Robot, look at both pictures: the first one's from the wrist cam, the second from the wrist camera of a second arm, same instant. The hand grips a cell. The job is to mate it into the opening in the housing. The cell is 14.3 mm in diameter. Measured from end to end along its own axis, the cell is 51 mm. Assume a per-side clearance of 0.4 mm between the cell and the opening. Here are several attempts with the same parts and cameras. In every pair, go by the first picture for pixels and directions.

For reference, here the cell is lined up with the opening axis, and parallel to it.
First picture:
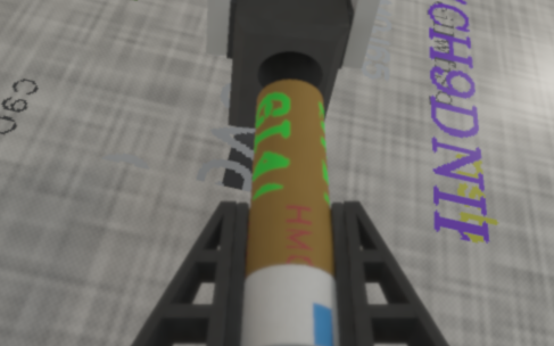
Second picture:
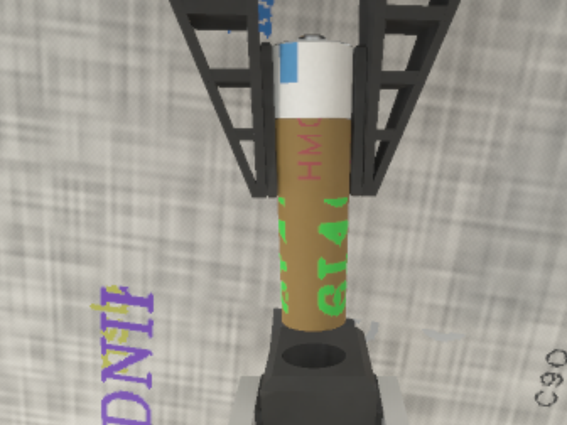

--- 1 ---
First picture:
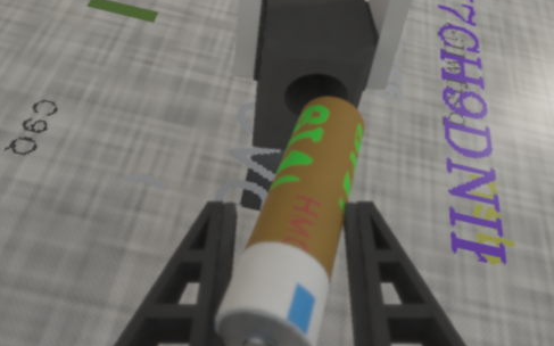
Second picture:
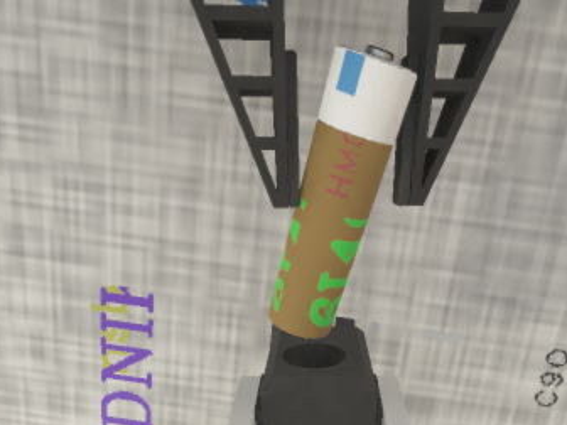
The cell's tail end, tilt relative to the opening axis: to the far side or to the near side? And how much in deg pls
Near side, 11°
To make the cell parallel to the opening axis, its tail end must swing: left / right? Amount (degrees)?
Right, 14°
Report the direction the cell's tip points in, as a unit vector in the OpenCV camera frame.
[0.26, -0.48, 0.83]
